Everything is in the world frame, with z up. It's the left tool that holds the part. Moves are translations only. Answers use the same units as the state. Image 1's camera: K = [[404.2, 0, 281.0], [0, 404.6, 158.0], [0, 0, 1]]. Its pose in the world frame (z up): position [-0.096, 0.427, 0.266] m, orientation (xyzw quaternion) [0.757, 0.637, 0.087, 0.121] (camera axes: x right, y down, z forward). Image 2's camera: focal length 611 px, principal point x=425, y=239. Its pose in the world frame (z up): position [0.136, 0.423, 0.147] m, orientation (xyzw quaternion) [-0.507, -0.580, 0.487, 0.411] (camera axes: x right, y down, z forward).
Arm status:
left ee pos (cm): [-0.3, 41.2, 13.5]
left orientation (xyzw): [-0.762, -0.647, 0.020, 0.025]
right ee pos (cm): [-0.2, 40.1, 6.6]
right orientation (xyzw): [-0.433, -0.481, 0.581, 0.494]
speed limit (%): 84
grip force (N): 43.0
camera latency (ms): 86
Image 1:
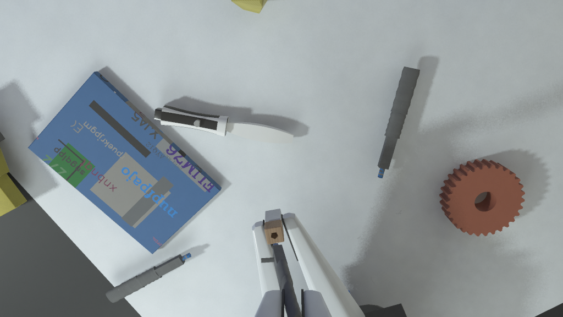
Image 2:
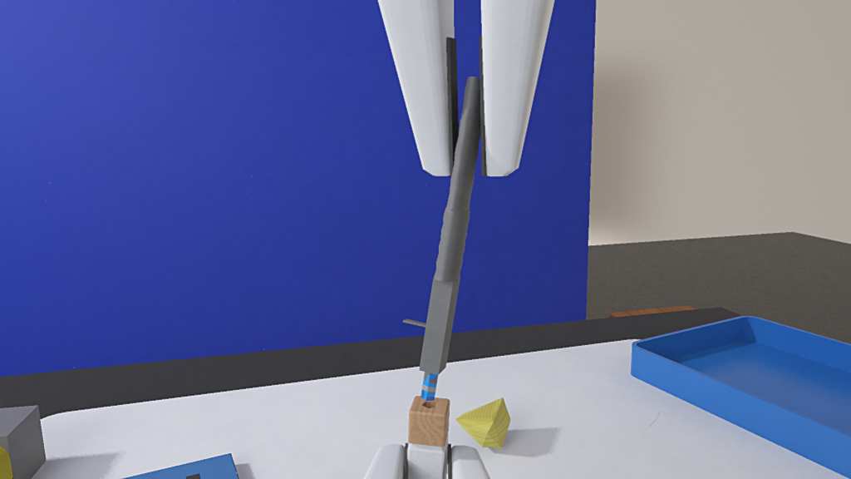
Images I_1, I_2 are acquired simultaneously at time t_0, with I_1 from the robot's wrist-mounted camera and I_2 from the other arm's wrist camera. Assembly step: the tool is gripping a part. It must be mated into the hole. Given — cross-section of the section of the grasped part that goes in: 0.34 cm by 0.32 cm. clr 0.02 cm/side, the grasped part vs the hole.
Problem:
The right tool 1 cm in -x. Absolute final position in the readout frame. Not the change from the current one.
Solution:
[-1.2, 40.1, 6.6]
